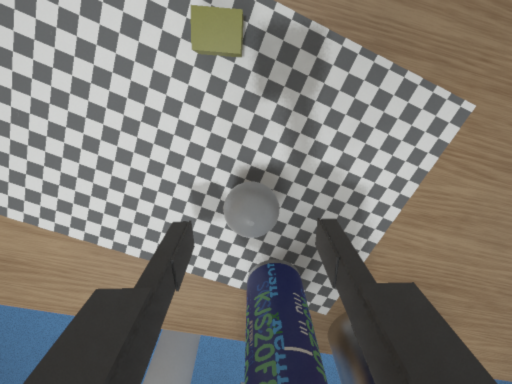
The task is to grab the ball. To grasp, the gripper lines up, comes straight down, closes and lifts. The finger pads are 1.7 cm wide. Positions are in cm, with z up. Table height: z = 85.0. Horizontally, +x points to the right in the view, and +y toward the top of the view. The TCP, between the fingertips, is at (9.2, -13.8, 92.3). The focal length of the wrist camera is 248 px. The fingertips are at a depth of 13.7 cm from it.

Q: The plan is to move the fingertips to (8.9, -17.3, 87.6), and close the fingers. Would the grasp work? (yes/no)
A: no
